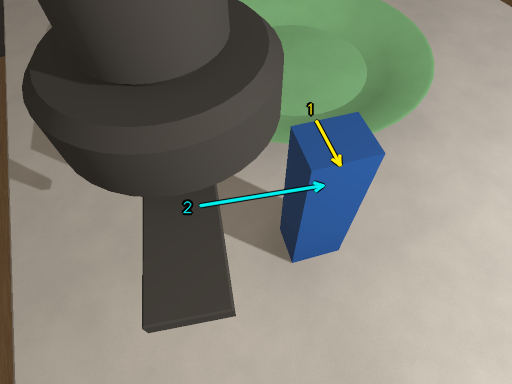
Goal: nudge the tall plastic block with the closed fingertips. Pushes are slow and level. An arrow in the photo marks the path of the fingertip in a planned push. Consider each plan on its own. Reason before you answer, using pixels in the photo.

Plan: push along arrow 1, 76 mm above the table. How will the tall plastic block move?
Center of mass: (319, 200)
Path: (316, 121) to (340, 164)
The push is 76 mm up, and the edge of the base is 13 mm past the center of mass.
Tipping takes table friction over about 0.2, and most tables have more.
Answer: It starts to tip over.

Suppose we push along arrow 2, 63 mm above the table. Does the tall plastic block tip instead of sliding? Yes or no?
Center of mass: (319, 200)
Path: (200, 205) to (322, 185)
The push is 63 mm up, and the edge of the base is 16 mm past the center of mass.
Tipping takes table friction over about 0.3, and most tables have more.
Answer: Yes
